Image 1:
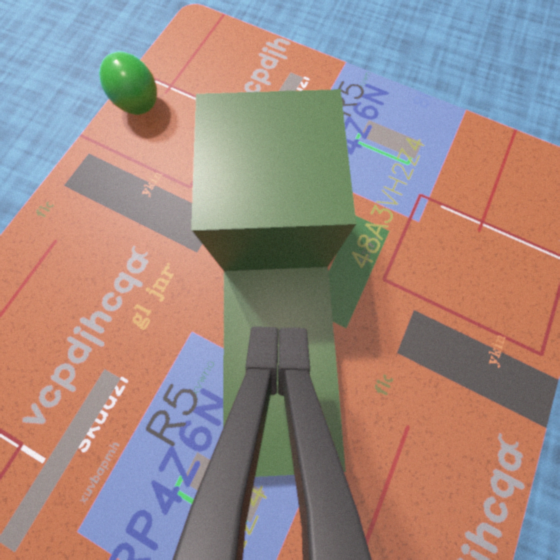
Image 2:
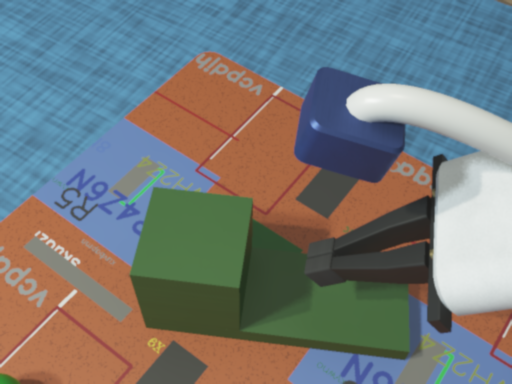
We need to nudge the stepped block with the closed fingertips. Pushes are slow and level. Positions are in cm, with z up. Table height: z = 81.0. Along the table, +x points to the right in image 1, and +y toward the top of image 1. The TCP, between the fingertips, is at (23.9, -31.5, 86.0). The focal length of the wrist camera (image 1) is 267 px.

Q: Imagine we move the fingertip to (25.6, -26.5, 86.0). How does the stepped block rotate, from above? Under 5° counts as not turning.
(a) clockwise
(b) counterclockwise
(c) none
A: b

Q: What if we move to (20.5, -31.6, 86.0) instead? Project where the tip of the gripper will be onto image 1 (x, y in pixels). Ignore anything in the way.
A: (183, 345)

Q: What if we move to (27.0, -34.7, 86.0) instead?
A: (367, 438)
